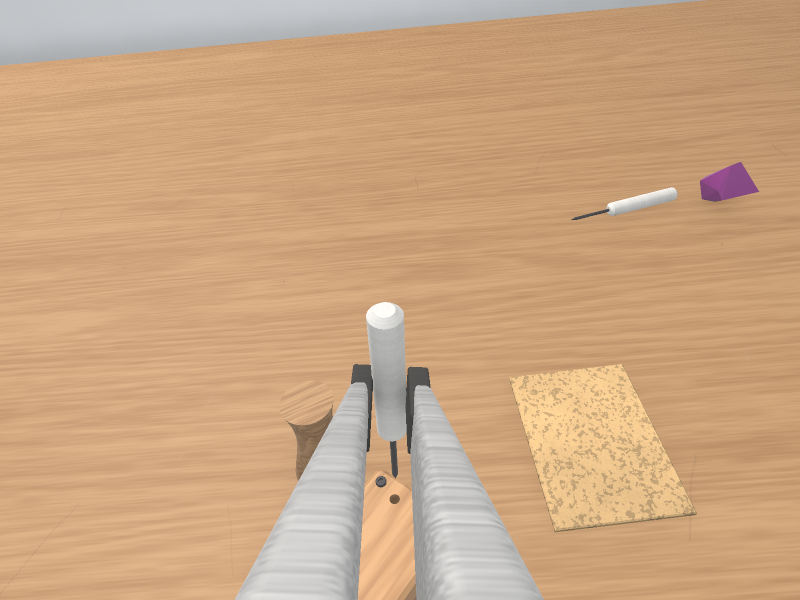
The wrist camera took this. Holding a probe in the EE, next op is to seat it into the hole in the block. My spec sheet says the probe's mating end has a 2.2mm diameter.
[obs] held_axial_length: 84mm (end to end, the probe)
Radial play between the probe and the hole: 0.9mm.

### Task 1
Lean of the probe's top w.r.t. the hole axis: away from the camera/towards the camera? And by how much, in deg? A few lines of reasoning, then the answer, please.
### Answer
Bottom at (395, 477)
50 mm back along its center line: (389, 392)
If it were straight, that would be at (382, 391)
The difference has a component of 1.6 px towards the camera
At about 2.75 px/mm, that's 1.6 / 2.75 = 0.6 mm
Its top leans asin(0.6 / 50) = 1° that way, so its bottom points away from the camera
Answer: 1° towards
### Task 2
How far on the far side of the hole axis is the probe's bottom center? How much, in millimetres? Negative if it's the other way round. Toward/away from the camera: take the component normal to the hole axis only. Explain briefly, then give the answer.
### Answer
Bottom at (395, 477), hole at (394, 499)
Gap along the axis ≈ 18.0 mm
Pushed straight in, it lands at (399, 501)
Its miss has a component of 3.6 px towards the camera
Scale that way ≈ 2.5 px/mm
Offset = 3.6 / 2.5 = 1.4 mm
Answer: -1.4
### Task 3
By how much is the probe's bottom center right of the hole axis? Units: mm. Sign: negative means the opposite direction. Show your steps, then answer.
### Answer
Bottom at (395, 477), hole at (394, 499)
Gap along the axis ≈ 18.0 mm
Pushed straight in, it lands at (399, 501)
Its miss has a component of 3.9 px right
Scale that way ≈ 2.65 px/mm
Offset = 3.9 / 2.65 = 1.5 mm
Answer: 1.5
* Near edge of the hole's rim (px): (395, 504)
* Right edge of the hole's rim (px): (399, 498)
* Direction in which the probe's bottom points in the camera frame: [0.03, 0.72, 0.69]
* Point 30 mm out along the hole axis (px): (387, 457)
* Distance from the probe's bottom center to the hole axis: 2.1 mm
